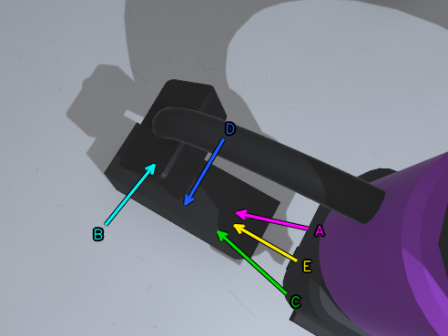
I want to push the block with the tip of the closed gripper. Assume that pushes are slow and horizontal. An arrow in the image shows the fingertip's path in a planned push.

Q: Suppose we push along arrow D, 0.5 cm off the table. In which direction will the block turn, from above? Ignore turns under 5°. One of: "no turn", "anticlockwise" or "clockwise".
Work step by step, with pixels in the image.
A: The push goes from (223, 139) to (185, 203).
In the image, it goes mostly down.
The center of mass is at (189, 195). Projected to the push's height, it's at (187, 200).
The push's line passes through the center of mass.
Pushing down, through the center of mass, slides it with almost no turn.
Answer: no turn
